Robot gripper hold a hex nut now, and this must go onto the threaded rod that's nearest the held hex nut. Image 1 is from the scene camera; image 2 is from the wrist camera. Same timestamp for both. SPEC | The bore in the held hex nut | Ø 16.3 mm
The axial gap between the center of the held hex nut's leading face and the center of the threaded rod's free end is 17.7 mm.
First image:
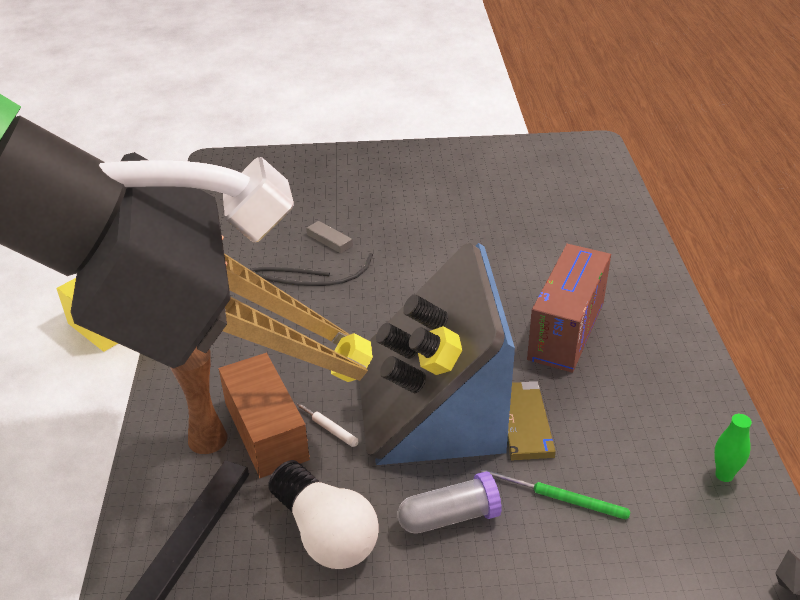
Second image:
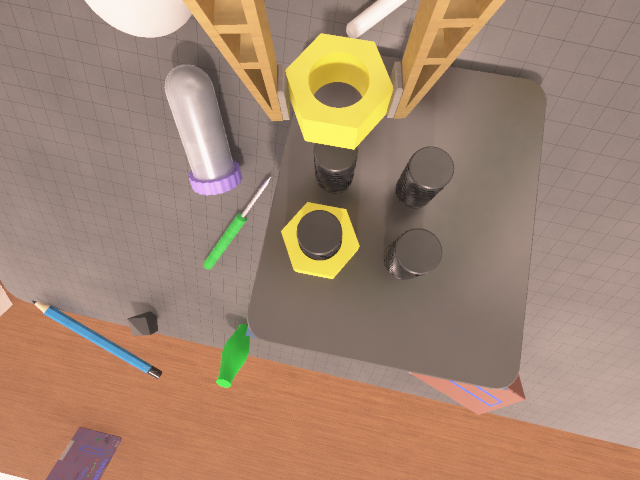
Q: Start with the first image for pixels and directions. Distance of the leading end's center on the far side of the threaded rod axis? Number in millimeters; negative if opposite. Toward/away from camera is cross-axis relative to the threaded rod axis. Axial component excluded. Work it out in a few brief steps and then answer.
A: The first image: leading end at (359, 362), threaded rod at (387, 366)
The second image: leading end at (337, 106), threaded rod at (335, 150)
Let g be the gap along the axis, d the offset away from the first image's camera, and s the offset downward in the first image
s ≈ 5.8 mm
In the first image it looks 16.8 mm out along the axis: 0.88 g + 0.48 d = 16.8
In the second image it looks -0.3 mm across the axis (right is positive): 0.89 d - 0.46 s = -0.3
Solving: g = 17.6 mm, d = 2.7 mm
So: 2.7
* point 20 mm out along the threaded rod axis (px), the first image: (362, 353)
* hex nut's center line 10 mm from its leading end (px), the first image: (347, 355)
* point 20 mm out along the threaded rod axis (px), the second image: (337, 122)
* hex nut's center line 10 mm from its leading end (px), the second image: (338, 87)
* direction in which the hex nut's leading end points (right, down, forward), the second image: [0.03, 0.17, 0.98]
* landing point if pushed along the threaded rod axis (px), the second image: (335, 133)
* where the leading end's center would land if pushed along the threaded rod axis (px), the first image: (381, 373)
